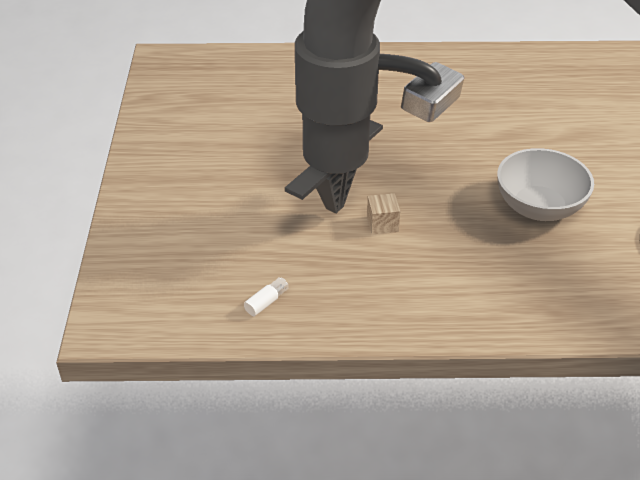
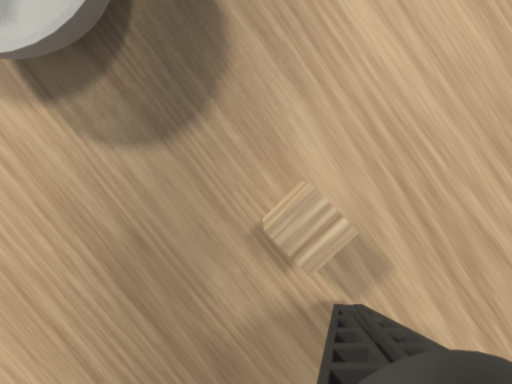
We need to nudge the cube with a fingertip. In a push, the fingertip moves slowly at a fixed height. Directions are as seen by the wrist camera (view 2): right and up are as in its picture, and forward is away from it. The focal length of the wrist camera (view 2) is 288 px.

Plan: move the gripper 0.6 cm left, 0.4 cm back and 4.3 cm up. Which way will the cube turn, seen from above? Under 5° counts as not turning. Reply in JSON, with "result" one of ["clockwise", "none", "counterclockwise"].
{"result": "counterclockwise"}

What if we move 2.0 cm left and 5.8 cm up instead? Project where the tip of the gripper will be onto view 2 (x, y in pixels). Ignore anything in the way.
(304, 191)

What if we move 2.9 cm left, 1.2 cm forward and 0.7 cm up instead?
(281, 292)
